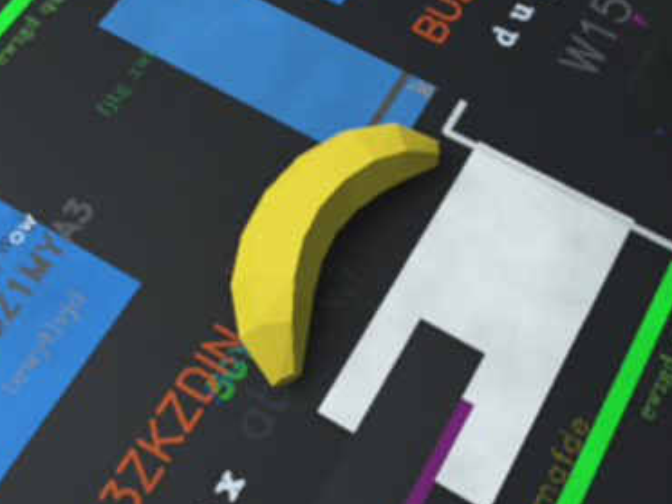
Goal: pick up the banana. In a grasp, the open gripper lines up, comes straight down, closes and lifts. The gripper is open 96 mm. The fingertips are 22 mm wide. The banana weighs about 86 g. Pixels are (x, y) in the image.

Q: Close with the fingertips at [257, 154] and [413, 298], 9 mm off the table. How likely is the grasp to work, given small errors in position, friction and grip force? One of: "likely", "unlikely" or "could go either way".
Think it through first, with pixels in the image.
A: Way in: clear.
The fingers overlap it by 22 mm from their tips.
Width at the pads: 38 mm
Once gripped, the pads press on it head-on.
Weight: about 86 g
Center of mass: [315, 222], 12 mm horizontally from the middle of where it's gripped
The pads can hold that.
Answer: likely
